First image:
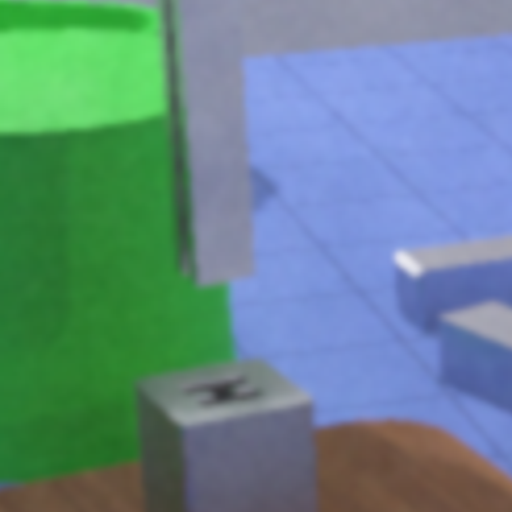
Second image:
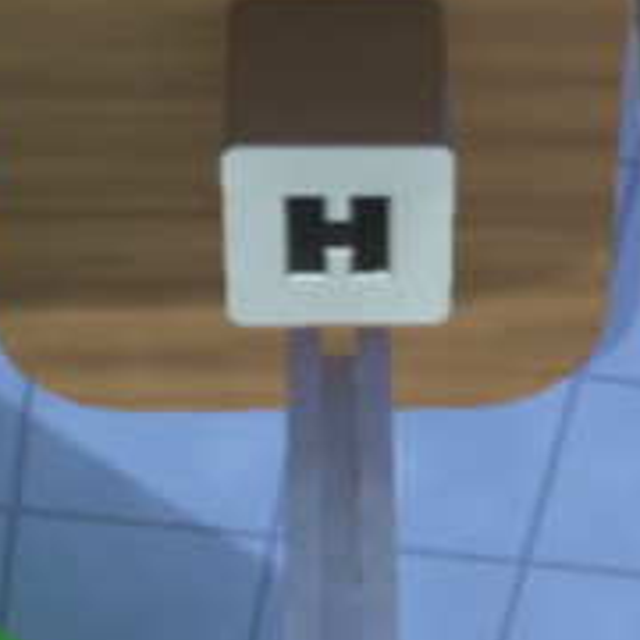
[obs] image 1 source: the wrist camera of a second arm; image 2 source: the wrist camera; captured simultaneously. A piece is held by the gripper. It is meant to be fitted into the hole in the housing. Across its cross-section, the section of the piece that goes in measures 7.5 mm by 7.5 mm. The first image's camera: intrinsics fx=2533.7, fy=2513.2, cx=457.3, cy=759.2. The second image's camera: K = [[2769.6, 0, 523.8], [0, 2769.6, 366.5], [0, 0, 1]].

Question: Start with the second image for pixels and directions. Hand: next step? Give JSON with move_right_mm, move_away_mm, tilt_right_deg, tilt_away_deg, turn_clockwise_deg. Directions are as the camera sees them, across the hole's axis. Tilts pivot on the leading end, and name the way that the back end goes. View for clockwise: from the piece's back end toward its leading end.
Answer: {"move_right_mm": 0.1, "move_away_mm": 0.0, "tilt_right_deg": 0, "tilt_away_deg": 0, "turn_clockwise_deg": 0}
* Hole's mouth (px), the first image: (222, 390)
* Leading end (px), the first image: (215, 272)
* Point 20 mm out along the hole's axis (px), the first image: (213, 235)
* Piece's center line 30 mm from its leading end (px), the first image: (200, 25)
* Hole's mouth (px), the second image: (338, 238)
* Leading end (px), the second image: (338, 365)
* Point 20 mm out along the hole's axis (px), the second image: (340, 409)
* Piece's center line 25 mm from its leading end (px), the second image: (341, 609)
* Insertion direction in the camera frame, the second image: [-0.06, -0.66, 0.75]
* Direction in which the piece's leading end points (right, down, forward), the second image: [-0.06, -0.66, 0.75]
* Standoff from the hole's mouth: 15 mm
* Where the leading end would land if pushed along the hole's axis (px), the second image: (337, 237)
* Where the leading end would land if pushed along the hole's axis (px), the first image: (222, 389)

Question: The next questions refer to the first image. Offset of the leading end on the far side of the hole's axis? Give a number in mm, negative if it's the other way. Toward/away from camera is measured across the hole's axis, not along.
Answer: 0
